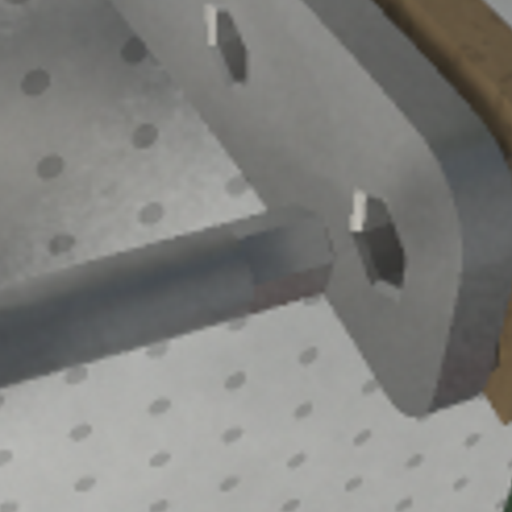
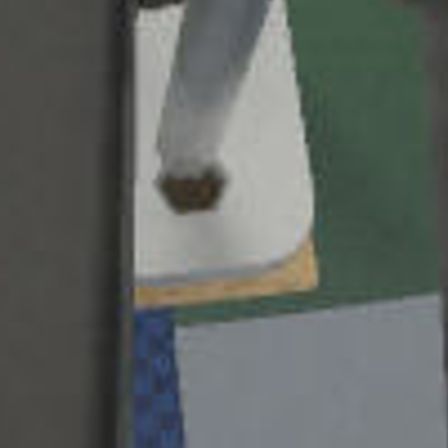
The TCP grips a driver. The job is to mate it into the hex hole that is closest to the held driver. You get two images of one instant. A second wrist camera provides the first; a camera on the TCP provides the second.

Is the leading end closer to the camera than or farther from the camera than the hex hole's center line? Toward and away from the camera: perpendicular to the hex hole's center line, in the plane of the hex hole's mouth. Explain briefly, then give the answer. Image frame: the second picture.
The second picture: leading end at [185, 151], hex hole at [192, 181]
The first picture: leading end at [314, 246], hex hole at [377, 244]
Let g be the gap along the axis, d the offset away from the second picture's camera, and s the offset to the right in the second picture
s ≈ -0.8 mm
In the second picture it looks 4.3 mm out along the axis: 0.32 g + 0.95 d + 0.01 s = 4.3
In the first picture it looks 6.2 mm out along the axis: 0.9 g + 0.26 d - 0.35 s = 6.2
Solving: g = 5.8 mm, d = 2.6 mm
Final answer: farther

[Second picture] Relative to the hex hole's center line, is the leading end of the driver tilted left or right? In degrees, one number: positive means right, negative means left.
-5

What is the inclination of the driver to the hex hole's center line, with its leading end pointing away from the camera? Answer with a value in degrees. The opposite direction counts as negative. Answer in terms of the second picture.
3

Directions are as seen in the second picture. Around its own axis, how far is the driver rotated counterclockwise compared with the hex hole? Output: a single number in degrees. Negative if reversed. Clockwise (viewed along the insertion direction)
-6

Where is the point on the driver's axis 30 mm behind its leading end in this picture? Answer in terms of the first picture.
[43, 325]

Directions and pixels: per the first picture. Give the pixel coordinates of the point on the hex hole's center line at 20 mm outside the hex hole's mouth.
[199, 299]

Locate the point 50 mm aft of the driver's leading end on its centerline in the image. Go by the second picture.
[223, 16]

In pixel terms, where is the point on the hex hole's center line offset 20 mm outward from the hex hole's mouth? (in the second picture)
[190, 132]

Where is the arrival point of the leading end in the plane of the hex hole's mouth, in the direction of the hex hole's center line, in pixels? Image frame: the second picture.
[186, 164]

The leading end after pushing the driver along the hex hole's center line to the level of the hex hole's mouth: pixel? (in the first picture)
[364, 230]
